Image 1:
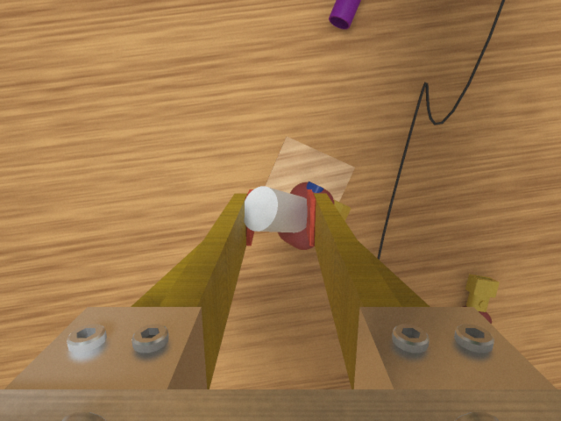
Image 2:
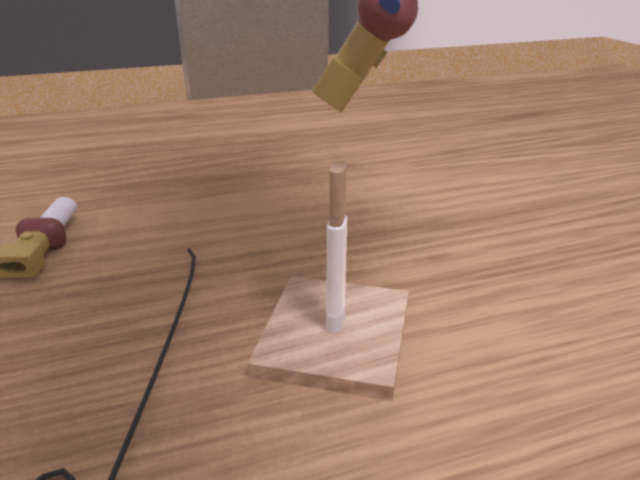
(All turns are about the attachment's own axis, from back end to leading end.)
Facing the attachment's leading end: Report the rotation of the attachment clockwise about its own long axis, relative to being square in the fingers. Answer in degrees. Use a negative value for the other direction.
-28
